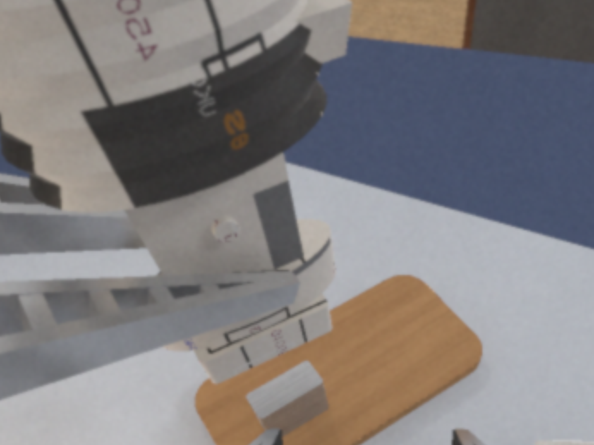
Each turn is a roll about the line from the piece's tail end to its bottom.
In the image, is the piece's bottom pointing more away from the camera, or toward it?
Away
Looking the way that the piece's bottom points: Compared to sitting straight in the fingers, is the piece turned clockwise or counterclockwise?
Clockwise
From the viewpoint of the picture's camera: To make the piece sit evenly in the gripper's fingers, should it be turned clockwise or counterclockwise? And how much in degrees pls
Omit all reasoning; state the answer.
Counterclockwise, 5 degrees
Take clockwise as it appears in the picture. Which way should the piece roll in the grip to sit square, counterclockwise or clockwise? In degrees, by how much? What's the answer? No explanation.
Counterclockwise, 5 degrees
